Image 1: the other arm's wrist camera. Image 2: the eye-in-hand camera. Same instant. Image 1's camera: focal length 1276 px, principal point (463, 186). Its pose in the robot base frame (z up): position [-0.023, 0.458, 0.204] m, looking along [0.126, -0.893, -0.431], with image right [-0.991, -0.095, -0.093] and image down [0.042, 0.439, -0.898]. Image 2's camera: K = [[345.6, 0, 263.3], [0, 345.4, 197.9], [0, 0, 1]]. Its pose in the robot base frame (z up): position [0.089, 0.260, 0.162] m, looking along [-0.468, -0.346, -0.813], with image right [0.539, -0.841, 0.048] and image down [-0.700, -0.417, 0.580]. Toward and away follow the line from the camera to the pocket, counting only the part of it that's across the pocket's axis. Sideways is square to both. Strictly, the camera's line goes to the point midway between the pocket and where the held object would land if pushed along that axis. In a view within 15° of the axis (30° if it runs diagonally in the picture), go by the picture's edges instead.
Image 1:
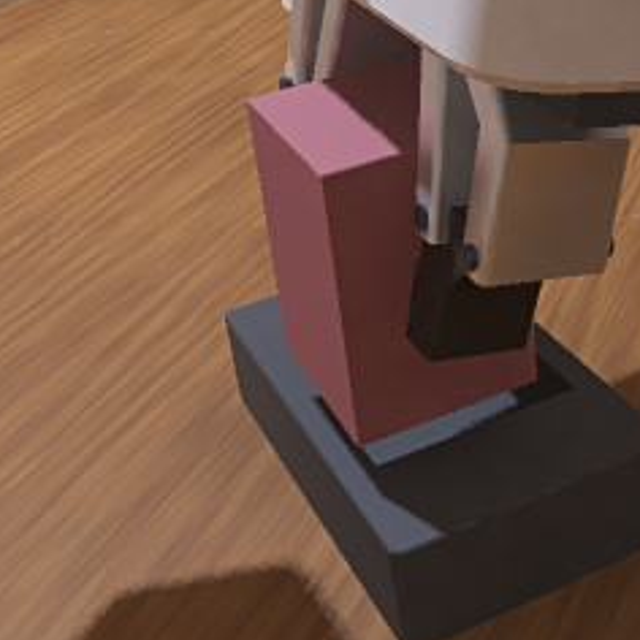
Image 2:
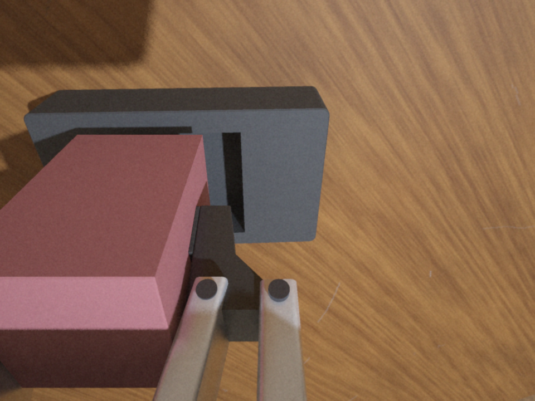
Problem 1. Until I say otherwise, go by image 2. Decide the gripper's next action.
Swing the held block's back end 3 degrees right, pivoting on its tip. Move the held block 9.9 mm right and 3.8 mm away from the camera. Then push it straight in.
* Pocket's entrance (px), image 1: (430, 373)
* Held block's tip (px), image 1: (408, 364)
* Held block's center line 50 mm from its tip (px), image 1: (382, 131)
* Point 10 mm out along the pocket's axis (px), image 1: (425, 331)
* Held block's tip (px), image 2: (151, 186)
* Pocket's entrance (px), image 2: (182, 188)
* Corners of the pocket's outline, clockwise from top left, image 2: (106, 134), (240, 132), (244, 232), (135, 235)
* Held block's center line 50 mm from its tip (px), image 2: (87, 321)
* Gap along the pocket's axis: 9.2 mm
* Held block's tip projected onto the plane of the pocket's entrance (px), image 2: (157, 171)
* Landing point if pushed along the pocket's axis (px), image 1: (413, 403)

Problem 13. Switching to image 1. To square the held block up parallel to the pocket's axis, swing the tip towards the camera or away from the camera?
Towards

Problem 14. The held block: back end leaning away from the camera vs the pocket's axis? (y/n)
No
